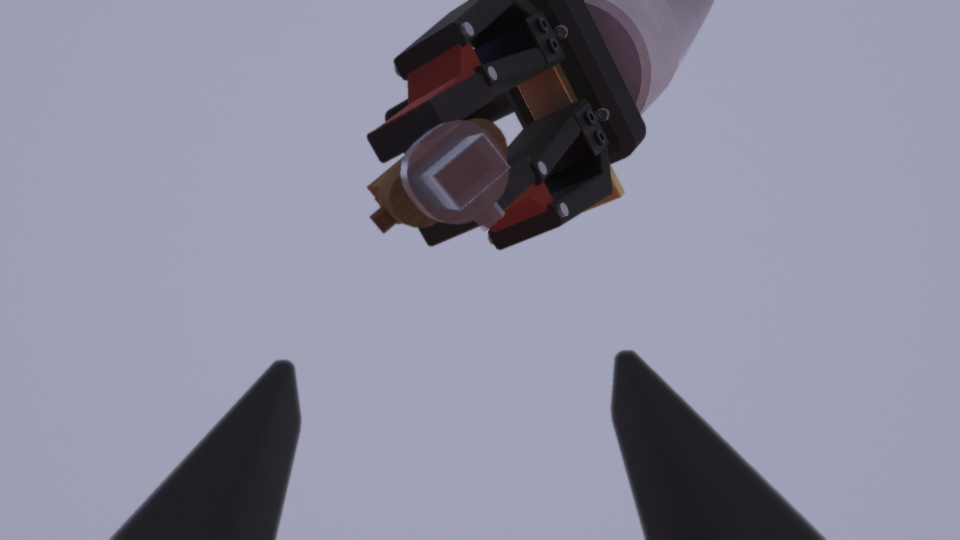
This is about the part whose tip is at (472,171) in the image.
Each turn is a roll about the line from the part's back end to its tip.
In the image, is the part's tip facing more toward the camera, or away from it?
toward

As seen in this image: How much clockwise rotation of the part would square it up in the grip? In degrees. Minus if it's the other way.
10
